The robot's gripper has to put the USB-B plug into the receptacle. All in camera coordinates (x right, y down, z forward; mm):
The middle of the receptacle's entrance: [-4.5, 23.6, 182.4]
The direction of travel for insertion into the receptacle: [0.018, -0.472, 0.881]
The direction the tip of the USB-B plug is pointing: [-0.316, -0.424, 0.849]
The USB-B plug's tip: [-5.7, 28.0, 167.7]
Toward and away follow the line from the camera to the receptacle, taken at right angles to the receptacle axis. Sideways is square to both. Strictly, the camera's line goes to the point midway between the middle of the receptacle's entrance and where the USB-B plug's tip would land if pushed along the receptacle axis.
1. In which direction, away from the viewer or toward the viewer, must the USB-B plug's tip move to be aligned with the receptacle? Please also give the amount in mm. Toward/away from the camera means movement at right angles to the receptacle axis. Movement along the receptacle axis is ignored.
Away, 3.0 mm
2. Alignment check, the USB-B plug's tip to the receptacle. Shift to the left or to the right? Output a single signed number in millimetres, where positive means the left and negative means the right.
-1.2
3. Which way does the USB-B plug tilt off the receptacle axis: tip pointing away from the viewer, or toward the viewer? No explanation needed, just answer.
Away
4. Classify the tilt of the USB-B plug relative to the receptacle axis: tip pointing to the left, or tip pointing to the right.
Left
